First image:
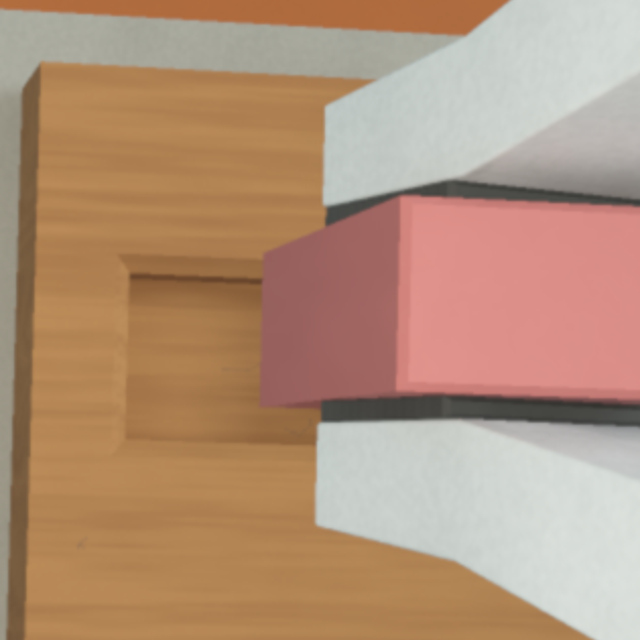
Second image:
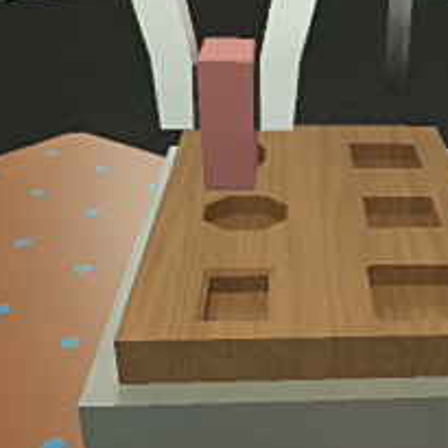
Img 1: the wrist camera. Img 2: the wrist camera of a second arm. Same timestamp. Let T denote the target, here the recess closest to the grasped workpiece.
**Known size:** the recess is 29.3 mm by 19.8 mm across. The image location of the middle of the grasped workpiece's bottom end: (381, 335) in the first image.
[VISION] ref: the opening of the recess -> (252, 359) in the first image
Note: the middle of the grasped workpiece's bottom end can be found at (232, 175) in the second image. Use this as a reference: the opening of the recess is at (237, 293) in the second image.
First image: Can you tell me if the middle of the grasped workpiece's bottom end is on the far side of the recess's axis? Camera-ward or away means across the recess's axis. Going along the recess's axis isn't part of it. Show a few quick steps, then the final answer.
The first image: tip at (381, 335), recess at (252, 359)
The second image: tip at (232, 175), recess at (237, 293)
Let g be the gap along the axis, d the offset away from the first image's camera, and s the offset downward in the first image
s ≈ 0.3 mm
In the first image it looks 12.6 mm out along the axis: 0.27 g + 0.96 d = 12.6
In the second image it looks 35.6 mm out along the axis: 0.86 g + 0.5 d + 0.08 s = 35.6
Solving: g = 40.3 mm, d = 1.8 mm
=> yes

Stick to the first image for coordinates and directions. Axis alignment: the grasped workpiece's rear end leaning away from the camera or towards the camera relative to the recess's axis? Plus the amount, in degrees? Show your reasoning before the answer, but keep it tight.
Tip at (381, 335)
30 mm back along its center line: (509, 308)
If it were straight, that would be at (508, 308)
The difference has a component of 1.4 px away from the camera
At about 11.96 px/mm, that's 1.4 / 11.96 = 0.1 mm
Its rear end leans asin(0.1 / 30) = 0° that way
=> 0 degrees
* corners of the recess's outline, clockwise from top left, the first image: (132, 271), (373, 281), (369, 446), (128, 439)
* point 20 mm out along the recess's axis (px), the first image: (302, 348)
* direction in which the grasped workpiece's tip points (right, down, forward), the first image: [-0.12, 0.02, 0.99]
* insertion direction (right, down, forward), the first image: [-0.11, 0.02, 0.99]
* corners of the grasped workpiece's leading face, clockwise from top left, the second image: (213, 161), (256, 161), (253, 190), (206, 190)
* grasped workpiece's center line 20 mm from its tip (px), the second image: (229, 111)
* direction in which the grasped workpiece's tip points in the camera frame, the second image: [-0.04, 0.89, 0.45]
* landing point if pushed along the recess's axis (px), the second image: (237, 290)
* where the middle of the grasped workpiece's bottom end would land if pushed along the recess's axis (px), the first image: (265, 359)
